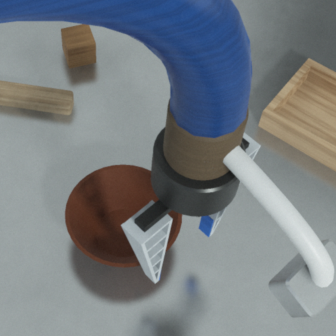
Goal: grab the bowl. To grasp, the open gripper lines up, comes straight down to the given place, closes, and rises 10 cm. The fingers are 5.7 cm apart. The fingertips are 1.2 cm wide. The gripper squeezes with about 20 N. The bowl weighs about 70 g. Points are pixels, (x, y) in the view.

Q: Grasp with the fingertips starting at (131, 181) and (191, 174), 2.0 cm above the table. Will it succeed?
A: No
